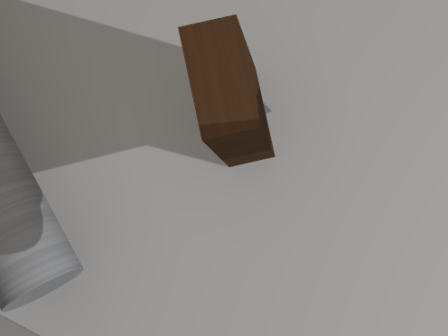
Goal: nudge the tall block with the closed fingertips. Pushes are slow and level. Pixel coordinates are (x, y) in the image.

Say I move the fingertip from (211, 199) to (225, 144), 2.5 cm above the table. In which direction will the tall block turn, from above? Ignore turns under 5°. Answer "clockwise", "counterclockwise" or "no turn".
no turn
